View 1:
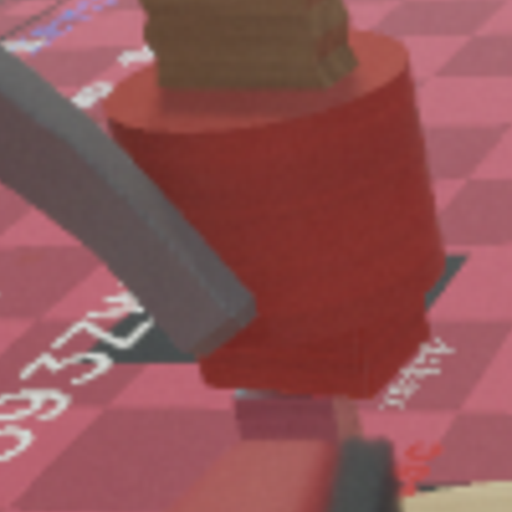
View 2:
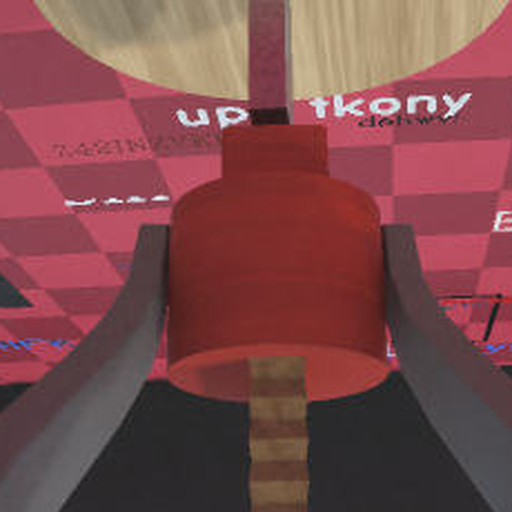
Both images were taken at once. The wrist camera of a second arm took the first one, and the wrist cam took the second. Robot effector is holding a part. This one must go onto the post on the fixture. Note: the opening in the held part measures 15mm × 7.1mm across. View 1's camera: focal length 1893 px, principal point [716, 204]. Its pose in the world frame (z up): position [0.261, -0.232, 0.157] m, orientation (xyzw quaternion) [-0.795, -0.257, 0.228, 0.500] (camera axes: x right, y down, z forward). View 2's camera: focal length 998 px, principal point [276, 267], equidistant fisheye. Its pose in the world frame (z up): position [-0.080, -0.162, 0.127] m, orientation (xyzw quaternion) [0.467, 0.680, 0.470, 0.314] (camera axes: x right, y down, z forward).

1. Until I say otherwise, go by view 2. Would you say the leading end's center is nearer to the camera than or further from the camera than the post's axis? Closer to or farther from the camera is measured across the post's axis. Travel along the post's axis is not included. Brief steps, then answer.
View 2: leading end at [274, 159], post at [271, 128]
View 1: leading end at [318, 361], post at [291, 384]
Let g be the gap along the axis, d the offset away from view 2's camera, and s the offset to the right in view 2
s ≈ 0.4 mm
In view 2 it looks 5.6 mm out along the axis: 0.87 g + 0.49 d = 5.6
In view 1 it looks 4.2 mm across the axis (right is positive): 0.81 d + 0.58 s = 4.2
Solving: g = 3.7 mm, d = 4.9 mm
Answer: further
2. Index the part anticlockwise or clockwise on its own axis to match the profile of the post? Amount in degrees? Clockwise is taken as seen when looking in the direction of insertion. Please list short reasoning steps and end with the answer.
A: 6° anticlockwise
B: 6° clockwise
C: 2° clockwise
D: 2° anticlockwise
Across its leading end, its midline runs from [225, 159] to [324, 158]
Matched to the post, that would run from [225, 162] to [324, 156]
So it's rolled about 6° clockwise
Answer: A
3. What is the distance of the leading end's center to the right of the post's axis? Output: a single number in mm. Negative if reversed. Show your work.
Leading end at [274, 159], post at [271, 128]
Gap along the axis ≈ 3.7 mm
Pushed straight on, it lands at [274, 141]
Its miss has a component of 2.5 px to the right
Scale that way ≈ 5.55 px/mm
Offset = 2.5 / 5.55 = 0.5 mm
Answer: 0.5
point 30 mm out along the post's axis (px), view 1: [245, 180]
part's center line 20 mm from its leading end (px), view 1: [289, 225]
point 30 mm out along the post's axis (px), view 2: [273, 287]
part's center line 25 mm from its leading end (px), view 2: [276, 289]
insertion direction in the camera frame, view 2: [-0.01, -0.93, 0.36]
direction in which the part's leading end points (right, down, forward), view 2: [-0.01, -0.93, 0.36]
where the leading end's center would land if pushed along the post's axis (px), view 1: [324, 385]
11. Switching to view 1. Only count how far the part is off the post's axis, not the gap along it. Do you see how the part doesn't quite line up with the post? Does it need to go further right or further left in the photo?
It needs to go further left.
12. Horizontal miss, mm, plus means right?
4.2 mm
